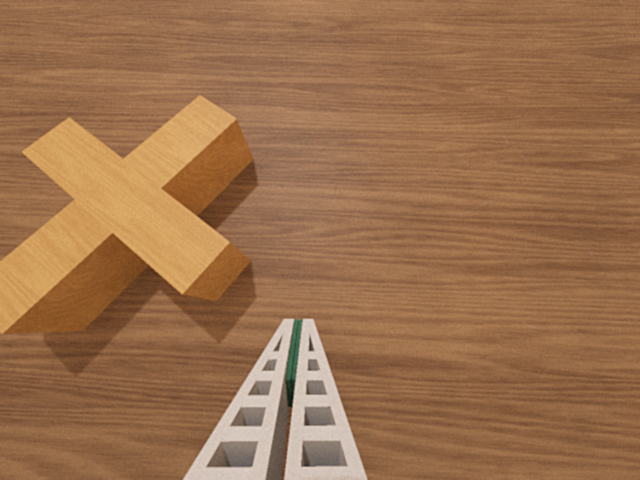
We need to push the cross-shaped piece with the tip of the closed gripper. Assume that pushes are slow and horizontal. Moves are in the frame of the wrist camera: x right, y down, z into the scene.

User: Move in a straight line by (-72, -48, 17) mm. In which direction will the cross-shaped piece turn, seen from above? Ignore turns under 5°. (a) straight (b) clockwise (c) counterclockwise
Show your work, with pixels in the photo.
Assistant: The push goes from (299, 331) to (161, 224).
In the photo, it goes mostly left.
The center of mass is at (143, 209). Projected to the push's height, it's at (148, 213).
The push's line passes through the center of mass.
Pushing left, through the center of mass, slides it with almost no turn.
Answer: a

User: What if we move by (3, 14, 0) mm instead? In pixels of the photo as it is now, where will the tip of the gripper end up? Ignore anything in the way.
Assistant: (306, 364)

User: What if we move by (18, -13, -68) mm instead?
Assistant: (375, 413)
